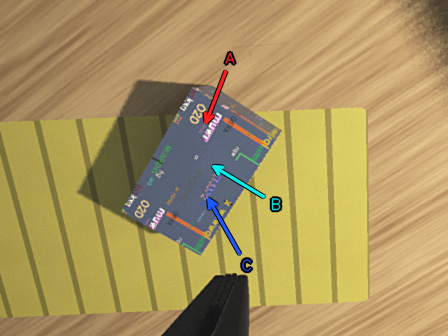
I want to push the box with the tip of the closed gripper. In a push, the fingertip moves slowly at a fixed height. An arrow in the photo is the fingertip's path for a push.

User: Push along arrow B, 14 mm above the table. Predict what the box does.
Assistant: It slides along with almost no turn.
